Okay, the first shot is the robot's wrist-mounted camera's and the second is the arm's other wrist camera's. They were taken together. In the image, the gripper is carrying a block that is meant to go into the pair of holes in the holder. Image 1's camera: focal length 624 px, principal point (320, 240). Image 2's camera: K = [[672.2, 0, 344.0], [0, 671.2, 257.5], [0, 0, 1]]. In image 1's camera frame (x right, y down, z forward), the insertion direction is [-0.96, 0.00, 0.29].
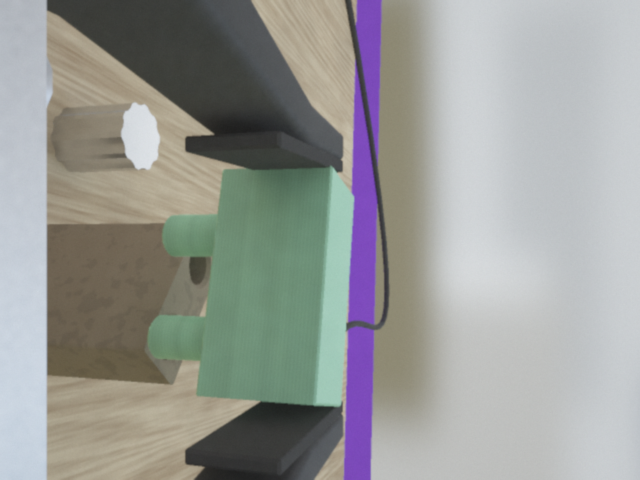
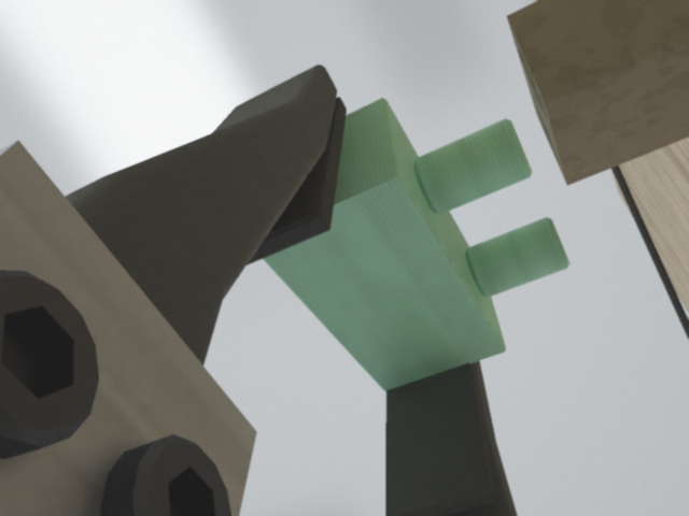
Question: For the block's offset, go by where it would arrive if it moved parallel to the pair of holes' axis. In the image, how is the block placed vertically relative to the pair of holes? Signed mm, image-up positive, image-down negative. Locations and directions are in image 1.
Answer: +3 mm
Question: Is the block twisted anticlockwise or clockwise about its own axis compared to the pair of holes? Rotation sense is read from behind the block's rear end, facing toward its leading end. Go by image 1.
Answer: Anticlockwise
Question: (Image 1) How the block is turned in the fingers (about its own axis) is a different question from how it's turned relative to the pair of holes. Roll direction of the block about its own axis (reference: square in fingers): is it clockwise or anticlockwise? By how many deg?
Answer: 15.0 deg clockwise
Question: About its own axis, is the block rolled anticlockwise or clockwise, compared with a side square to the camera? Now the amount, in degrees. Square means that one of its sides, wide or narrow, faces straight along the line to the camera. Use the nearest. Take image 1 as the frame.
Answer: 10.4 deg clockwise
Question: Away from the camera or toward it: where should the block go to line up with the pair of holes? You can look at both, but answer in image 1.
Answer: Away from it
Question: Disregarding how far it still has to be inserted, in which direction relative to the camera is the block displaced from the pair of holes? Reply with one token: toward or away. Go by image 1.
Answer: toward
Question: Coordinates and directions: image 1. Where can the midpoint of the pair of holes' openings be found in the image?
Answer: (186, 300)
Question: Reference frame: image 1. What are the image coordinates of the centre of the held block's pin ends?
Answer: (164, 285)
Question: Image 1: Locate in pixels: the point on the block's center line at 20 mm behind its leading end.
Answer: (256, 286)
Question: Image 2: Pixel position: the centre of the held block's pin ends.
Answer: (542, 197)
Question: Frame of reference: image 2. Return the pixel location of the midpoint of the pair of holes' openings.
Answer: (540, 111)
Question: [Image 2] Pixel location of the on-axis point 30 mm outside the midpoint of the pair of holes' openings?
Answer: (371, 185)
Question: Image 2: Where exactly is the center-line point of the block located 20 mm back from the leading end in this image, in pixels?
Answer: (415, 248)
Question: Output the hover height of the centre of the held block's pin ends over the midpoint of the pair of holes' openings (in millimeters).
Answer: 5
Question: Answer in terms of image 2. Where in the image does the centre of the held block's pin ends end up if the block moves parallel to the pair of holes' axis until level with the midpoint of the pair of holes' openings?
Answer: (575, 184)
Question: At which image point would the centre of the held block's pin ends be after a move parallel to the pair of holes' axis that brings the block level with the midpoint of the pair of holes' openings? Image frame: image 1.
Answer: (144, 284)
